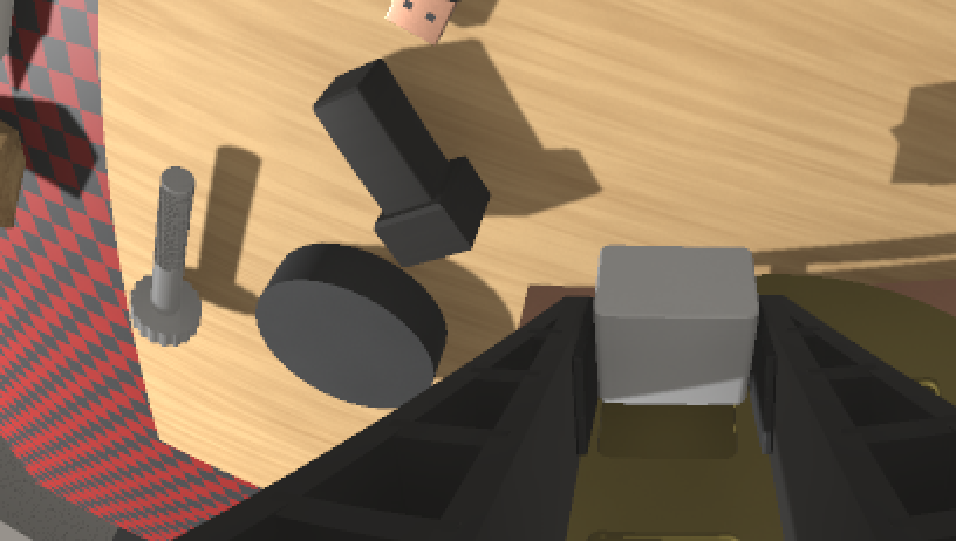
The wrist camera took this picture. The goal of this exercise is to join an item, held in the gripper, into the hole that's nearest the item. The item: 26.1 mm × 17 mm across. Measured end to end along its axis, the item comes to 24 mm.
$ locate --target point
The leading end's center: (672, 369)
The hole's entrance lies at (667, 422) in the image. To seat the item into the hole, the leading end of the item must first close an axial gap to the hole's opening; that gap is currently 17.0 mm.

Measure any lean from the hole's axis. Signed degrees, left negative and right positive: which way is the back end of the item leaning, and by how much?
+2°

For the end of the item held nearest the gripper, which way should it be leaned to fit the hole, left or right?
left

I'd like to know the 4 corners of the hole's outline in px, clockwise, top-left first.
(603, 387), (734, 388), (737, 458), (595, 456)

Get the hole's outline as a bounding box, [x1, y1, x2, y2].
[595, 387, 737, 458]

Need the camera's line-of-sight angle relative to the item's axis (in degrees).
39°

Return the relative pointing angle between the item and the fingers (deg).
65°

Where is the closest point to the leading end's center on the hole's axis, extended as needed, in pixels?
(667, 371)

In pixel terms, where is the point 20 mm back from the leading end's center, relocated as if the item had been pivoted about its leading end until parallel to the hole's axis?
(672, 295)

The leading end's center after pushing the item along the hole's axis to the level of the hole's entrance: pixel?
(672, 420)

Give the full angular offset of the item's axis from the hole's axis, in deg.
2°
